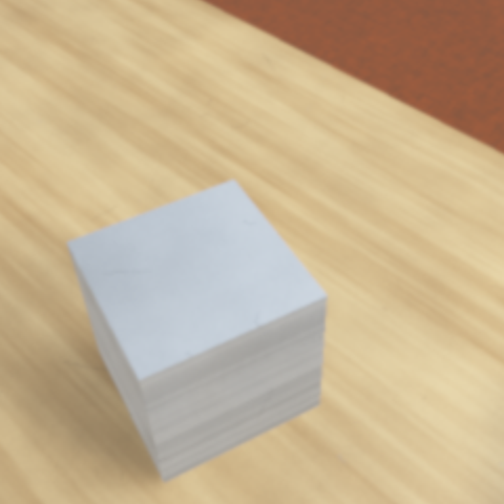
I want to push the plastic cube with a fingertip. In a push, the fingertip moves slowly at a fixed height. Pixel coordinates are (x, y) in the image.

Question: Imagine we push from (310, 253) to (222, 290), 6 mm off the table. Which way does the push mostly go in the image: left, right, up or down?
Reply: left

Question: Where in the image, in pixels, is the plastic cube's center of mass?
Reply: (200, 327)

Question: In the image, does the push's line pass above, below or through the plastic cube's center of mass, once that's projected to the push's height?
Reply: Above it

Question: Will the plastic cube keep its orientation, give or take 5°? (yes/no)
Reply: no
